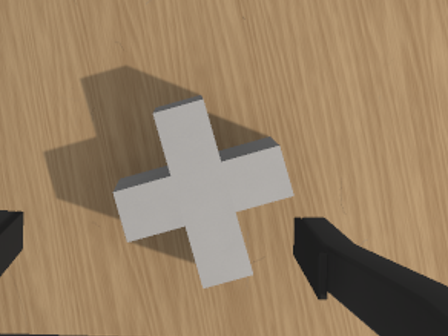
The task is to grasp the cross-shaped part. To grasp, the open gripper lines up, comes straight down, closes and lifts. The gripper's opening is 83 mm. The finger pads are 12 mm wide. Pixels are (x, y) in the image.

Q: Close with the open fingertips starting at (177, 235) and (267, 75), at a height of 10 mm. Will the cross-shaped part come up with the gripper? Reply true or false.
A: true
